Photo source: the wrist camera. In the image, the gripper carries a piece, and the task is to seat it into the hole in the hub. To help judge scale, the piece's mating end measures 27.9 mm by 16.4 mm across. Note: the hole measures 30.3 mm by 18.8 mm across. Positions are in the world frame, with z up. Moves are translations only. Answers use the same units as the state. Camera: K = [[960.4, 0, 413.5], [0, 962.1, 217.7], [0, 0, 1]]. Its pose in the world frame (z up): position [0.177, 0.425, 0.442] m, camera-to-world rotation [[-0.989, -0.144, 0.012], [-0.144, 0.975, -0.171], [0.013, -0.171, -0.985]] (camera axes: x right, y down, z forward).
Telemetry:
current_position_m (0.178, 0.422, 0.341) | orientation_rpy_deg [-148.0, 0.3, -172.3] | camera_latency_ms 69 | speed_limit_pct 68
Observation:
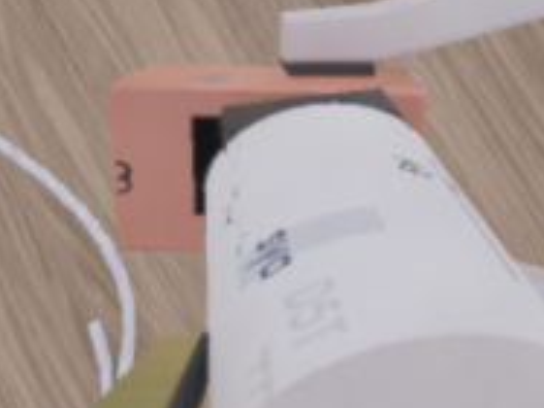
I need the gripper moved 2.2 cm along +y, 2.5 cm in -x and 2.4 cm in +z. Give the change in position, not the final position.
(-0.025, 0.022, 0.024)
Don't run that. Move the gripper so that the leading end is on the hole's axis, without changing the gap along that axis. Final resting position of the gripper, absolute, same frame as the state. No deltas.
(0.183, 0.428, 0.338)
